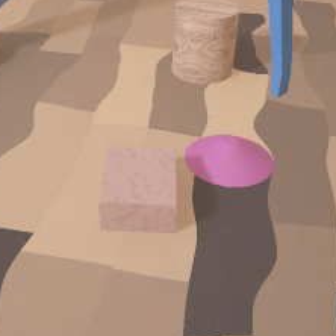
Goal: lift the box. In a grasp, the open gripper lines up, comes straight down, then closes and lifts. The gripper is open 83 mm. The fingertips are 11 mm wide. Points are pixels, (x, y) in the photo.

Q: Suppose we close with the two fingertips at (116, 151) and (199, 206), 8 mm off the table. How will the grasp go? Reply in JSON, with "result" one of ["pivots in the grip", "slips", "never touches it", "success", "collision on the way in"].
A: {"result": "slips"}
